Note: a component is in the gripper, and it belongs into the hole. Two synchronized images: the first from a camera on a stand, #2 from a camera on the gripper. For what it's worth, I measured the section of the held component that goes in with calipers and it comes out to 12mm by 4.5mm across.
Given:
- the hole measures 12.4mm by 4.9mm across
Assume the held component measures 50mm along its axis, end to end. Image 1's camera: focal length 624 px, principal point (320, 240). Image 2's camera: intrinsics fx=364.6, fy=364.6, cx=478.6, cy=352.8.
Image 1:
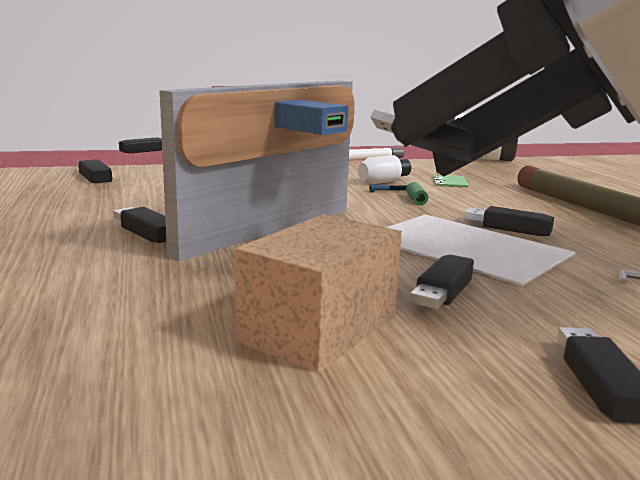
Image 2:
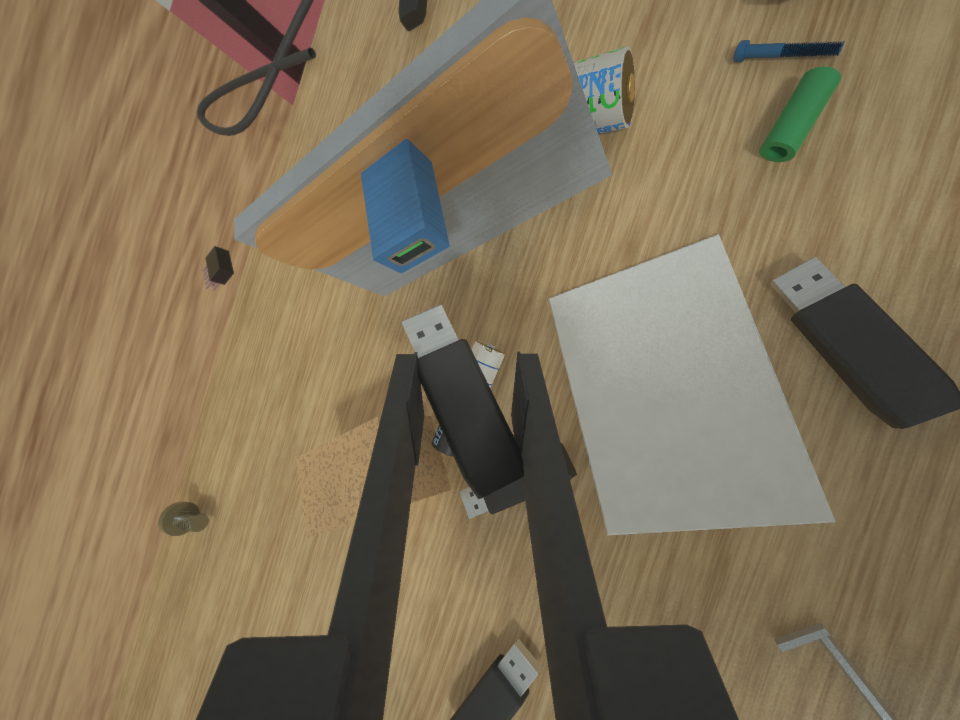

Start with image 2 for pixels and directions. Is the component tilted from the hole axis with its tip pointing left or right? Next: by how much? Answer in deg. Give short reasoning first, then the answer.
Tip at (422, 315)
30 mm back along its center line: (468, 413)
If it were straight, that would be at (441, 422)
The difference has a component of 27.9 px right
At about 3.89 px/mm, that's 27.9 / 3.89 = 7.2 mm
Its rear end leans asin(7.2 / 30) = 14° that way, so its tip points left
Answer: 14° left
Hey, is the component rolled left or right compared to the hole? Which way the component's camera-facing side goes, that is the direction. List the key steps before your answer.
Across its tip, its midline runs from (402, 323) to (442, 307)
Matched to the hole, that would run from (407, 326) to (438, 303)
So it's rolled about 33° right
Answer: right
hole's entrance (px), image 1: (335, 120)
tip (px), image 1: (375, 118)
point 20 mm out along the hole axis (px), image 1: (368, 124)
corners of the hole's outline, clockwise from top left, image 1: (327, 116), (343, 114), (342, 124), (327, 126)
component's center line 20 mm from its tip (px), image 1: (413, 130)
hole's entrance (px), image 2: (411, 252)
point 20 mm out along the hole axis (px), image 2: (422, 312)
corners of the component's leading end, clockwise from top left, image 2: (400, 321), (441, 304), (442, 309), (403, 326)
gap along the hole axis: 22.5 mm
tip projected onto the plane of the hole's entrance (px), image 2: (409, 246)
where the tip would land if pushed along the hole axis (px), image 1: (338, 113)
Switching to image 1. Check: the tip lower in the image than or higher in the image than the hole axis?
higher
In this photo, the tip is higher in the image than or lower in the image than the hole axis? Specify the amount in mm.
3.3 mm higher
